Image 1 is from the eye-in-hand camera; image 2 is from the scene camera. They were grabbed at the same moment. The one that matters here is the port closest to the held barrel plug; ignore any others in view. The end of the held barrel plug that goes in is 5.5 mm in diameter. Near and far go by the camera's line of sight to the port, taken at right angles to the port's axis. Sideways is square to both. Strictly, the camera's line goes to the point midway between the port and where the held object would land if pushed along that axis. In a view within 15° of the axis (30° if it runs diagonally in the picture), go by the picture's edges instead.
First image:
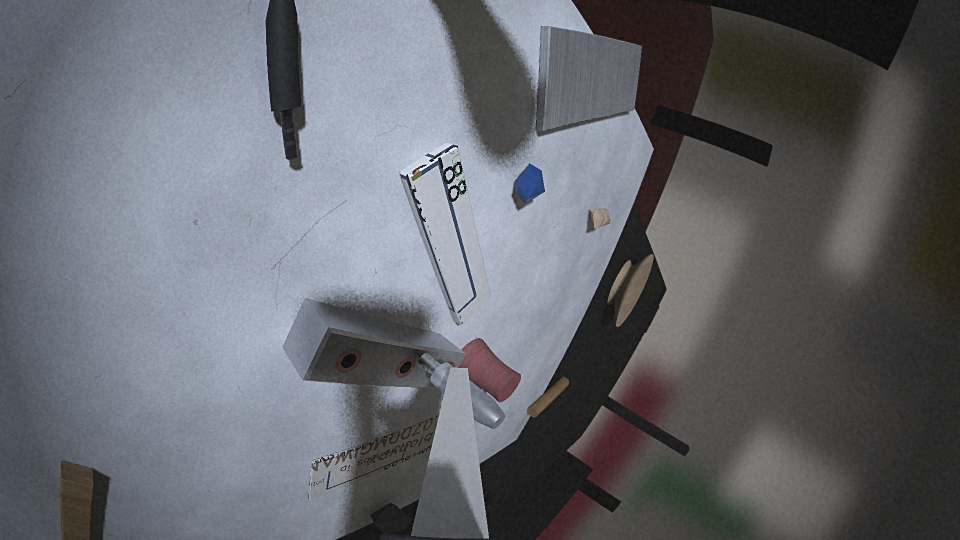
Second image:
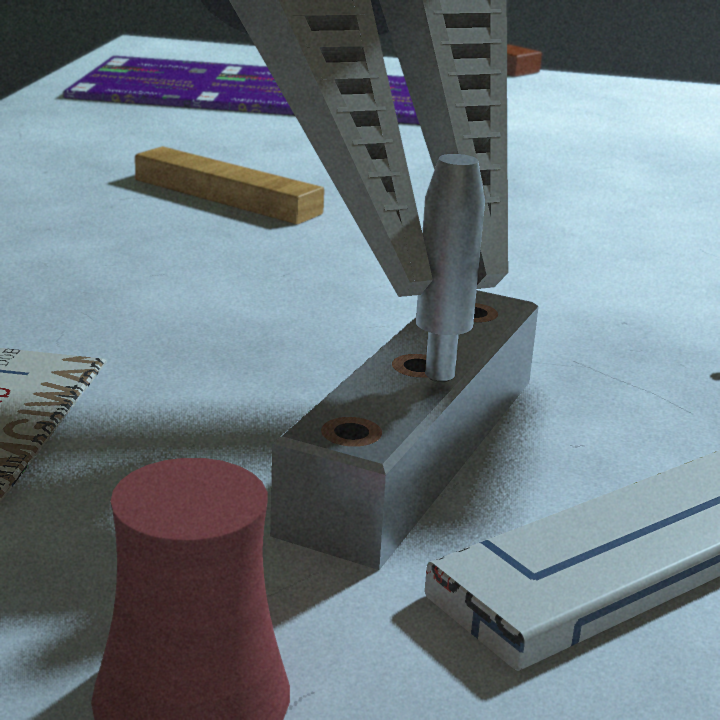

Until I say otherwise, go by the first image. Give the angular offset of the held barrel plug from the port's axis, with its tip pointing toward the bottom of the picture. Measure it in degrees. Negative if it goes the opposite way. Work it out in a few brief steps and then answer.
Tip at (422, 357)
30 mm back along its center line: (475, 402)
If it were straight, that would be at (475, 402)
The difference has a component of 0.0 px toward the bottom of the picture
At about 2.73 px/mm, that's 0.0 / 2.73 = 0.0 mm
Its rear end leans asin(0.0 / 30) = 0° that way
Answer: 0
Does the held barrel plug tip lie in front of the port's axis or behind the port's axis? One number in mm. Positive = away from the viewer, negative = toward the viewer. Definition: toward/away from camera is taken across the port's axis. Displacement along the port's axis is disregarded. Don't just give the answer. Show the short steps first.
The first image: tip at (422, 357), port at (405, 367)
The second image: tip at (439, 378), port at (419, 365)
Let g be the gap along the axis, d the offset away from the first image's camera, and s the offset downward in the first image
s ≈ -7.6 mm
In the first image it looks 2.1 mm out along the axis: 0.84 g + 0.55 d + 0.02 s = 2.1
In the second image it looks -2.0 mm out along the axis: 0.9 g - 0.32 d + 0.29 s = -2.0
Solving: g = 1.1 mm, d = 2.4 mm
Answer: 2.4
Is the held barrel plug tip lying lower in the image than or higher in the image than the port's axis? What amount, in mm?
7.6 mm higher
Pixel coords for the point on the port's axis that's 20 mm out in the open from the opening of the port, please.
(439, 398)
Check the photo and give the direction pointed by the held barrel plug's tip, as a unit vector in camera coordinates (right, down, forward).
[-0.72, -0.42, 0.55]
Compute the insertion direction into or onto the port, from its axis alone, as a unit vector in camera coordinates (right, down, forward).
[-0.72, -0.42, 0.55]
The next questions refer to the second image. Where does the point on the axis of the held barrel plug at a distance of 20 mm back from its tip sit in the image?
(448, 276)
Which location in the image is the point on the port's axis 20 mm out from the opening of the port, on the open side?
(426, 267)
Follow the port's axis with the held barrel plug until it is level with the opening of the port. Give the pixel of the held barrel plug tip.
(439, 383)
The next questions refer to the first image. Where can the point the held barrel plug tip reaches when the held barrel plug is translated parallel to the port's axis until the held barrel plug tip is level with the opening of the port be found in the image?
(420, 356)
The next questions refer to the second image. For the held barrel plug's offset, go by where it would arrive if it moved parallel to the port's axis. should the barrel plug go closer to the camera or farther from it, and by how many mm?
farther from the camera, 6.9 mm
